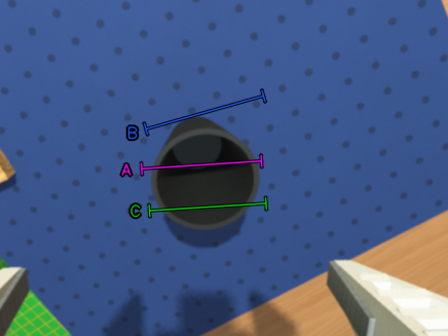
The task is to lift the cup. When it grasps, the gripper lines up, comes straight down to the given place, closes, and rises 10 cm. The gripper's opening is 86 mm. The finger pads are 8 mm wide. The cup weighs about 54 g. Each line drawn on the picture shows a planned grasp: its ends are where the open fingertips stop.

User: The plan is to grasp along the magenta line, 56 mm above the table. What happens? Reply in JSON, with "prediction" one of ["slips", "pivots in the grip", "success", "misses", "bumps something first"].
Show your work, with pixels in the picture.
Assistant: Open fingertips: [141, 168] and [261, 161]
Way in: clear.
The fingers overlap it by 30 mm from their tips.
Width at the pads: 67 mm
Once gripped, the pads press on it about 5° from head-on.
Weight: about 54 g
Center of mass: [200, 159], 3 mm horizontally from the middle of where it's gripped
The pads can hold that.
Answer: {"prediction": "success"}
